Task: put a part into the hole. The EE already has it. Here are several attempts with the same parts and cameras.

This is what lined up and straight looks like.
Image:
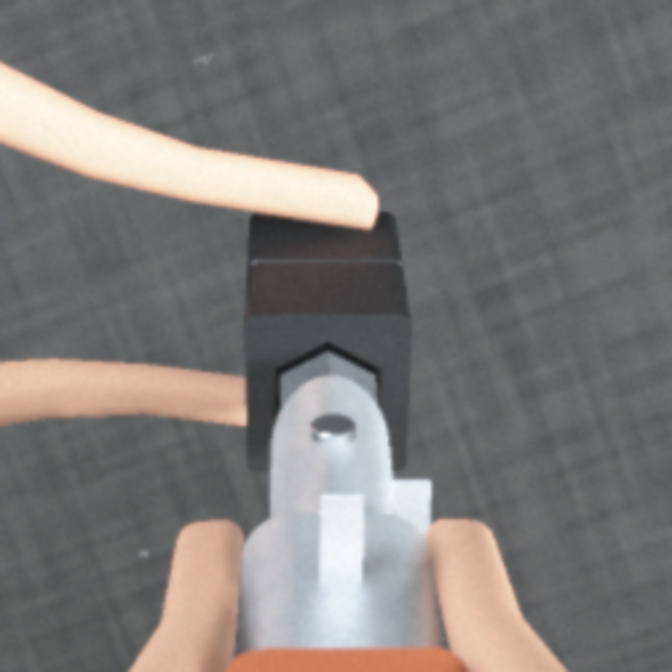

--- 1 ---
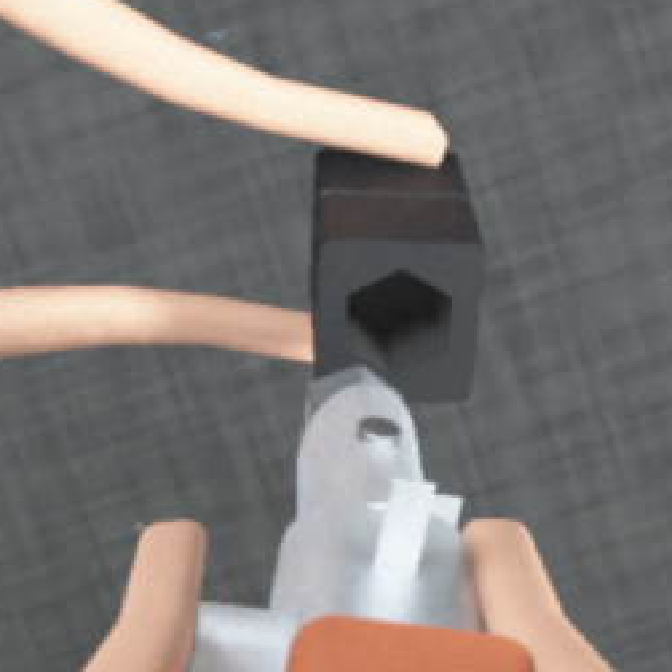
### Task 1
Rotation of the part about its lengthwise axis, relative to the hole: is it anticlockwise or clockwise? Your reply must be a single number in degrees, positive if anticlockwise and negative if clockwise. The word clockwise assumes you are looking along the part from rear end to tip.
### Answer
-7
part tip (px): x=351, y=410
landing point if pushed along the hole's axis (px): x=348, y=382

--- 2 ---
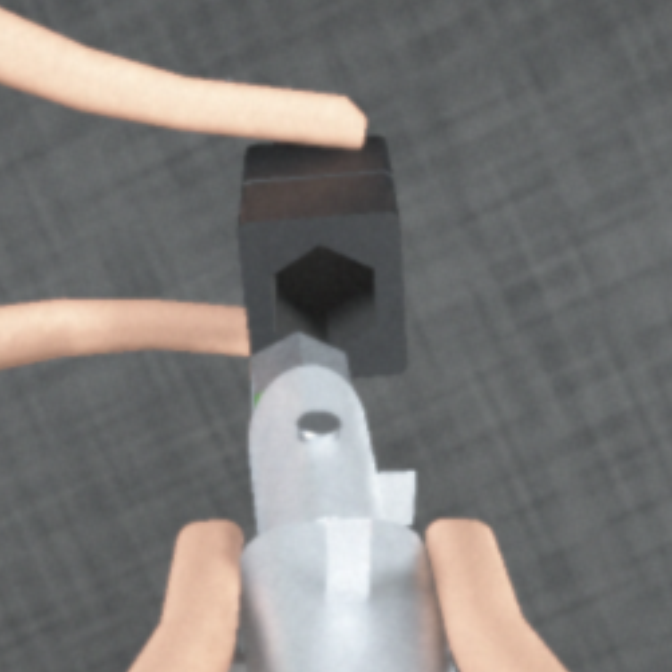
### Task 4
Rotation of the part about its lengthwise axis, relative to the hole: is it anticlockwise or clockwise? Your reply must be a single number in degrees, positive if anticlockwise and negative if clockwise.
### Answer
-4
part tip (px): x=297, y=375
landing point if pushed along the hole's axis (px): x=297, y=340

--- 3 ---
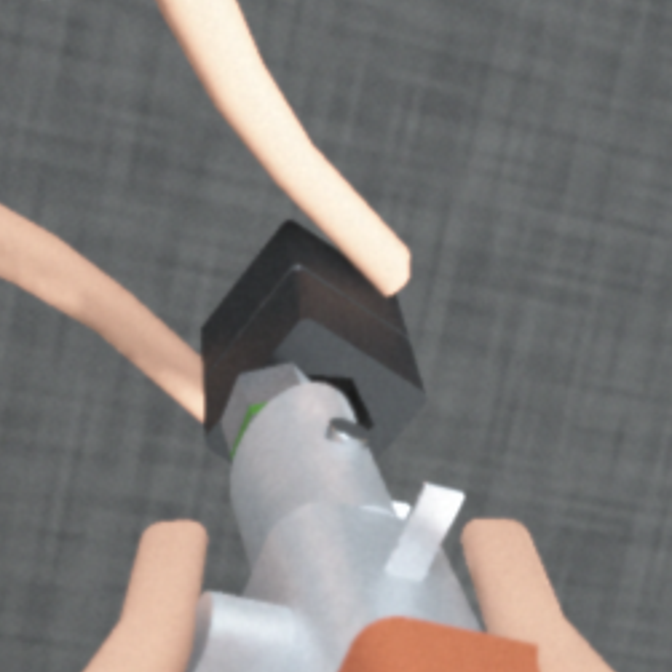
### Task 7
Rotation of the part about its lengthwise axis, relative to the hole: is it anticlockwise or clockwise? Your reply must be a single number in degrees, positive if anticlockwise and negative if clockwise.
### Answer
16
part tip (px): x=272, y=407
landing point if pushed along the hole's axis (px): x=270, y=392

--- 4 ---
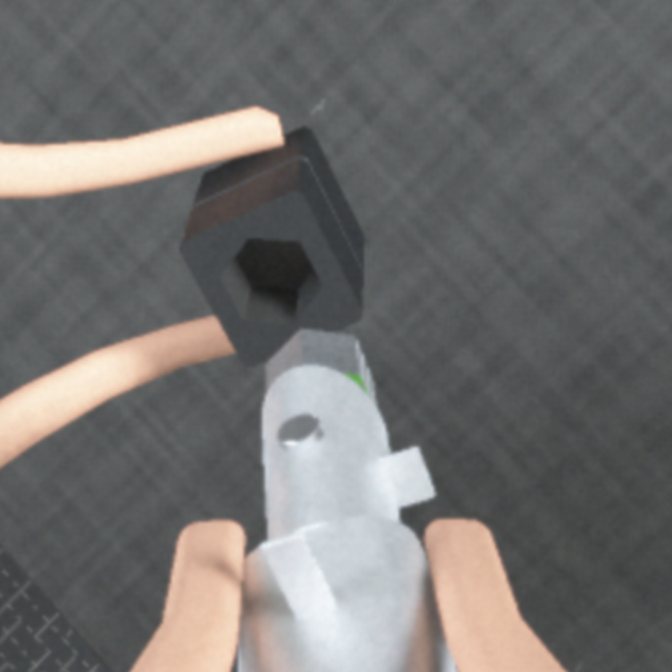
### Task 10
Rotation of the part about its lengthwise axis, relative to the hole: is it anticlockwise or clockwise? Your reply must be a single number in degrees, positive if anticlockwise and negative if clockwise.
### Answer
-6
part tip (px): x=318, y=368
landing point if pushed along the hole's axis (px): x=329, y=246

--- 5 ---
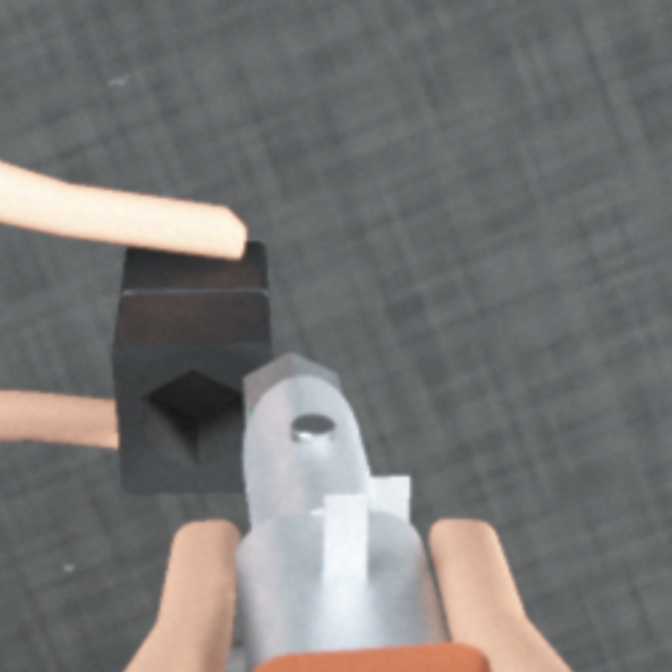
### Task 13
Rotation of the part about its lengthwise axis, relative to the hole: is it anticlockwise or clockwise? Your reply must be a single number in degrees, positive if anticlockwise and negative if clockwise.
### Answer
0
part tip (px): x=290, y=397
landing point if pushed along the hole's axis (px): x=288, y=369

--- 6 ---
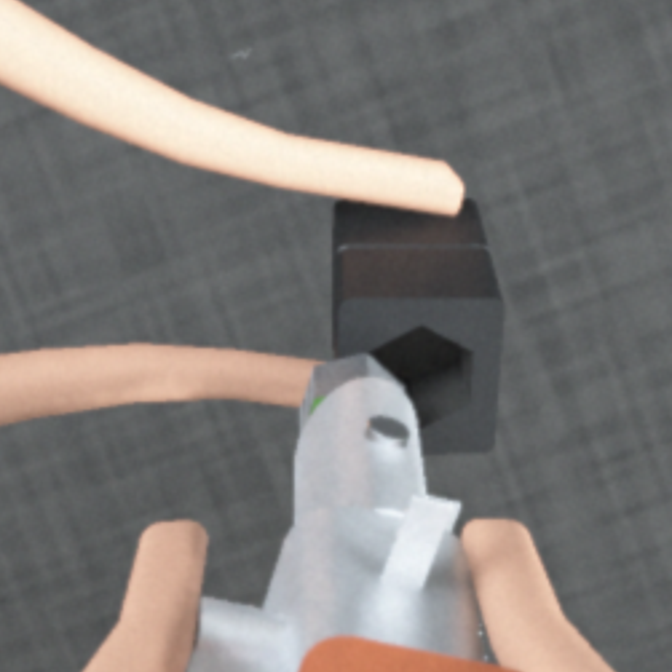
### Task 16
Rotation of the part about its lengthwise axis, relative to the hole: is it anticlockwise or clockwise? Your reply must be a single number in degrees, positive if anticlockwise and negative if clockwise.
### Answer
-15
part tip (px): x=351, y=396
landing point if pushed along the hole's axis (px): x=350, y=382

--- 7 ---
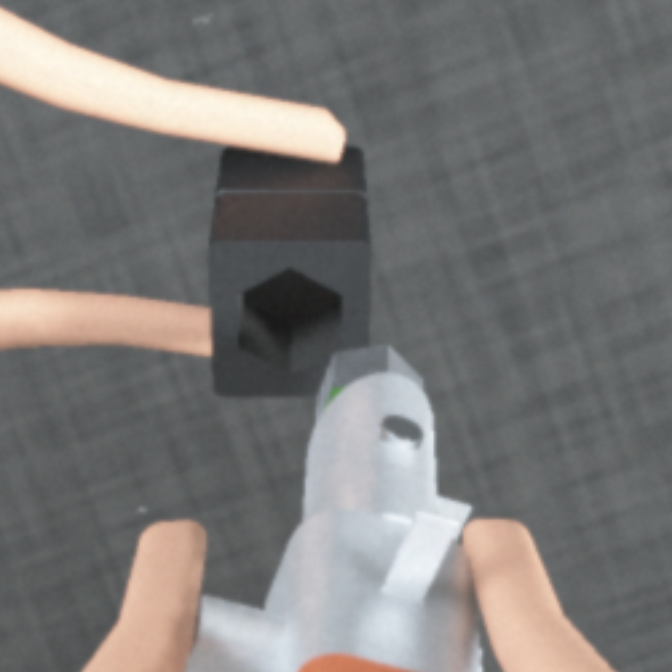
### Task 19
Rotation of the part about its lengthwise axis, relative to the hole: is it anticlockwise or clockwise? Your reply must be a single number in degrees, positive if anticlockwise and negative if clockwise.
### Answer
-18
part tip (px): x=369, y=385
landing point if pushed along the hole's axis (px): x=367, y=348
